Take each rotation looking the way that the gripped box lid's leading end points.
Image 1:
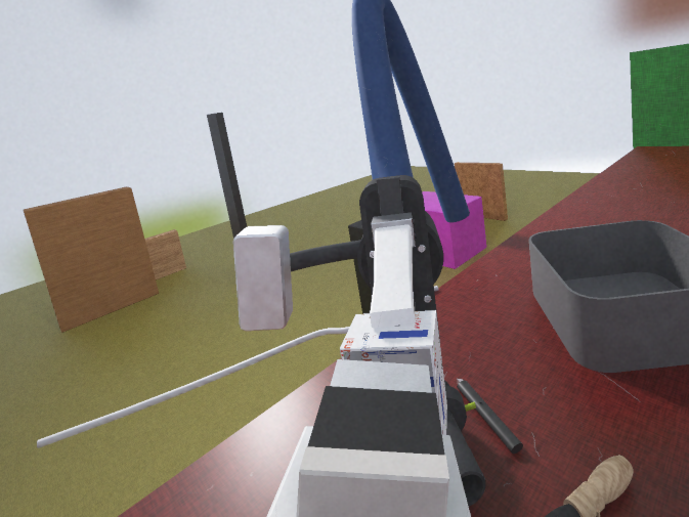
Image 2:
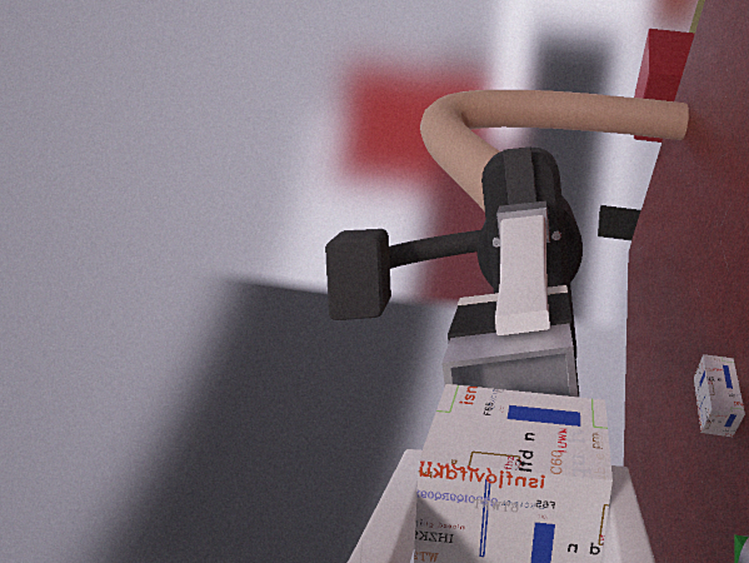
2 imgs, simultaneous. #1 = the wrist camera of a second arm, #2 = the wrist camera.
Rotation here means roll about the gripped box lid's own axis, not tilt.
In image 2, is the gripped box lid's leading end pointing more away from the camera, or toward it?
away

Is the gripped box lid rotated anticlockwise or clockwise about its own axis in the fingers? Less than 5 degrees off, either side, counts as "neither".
neither

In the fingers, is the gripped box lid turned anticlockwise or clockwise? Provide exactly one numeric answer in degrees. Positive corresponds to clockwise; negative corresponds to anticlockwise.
0
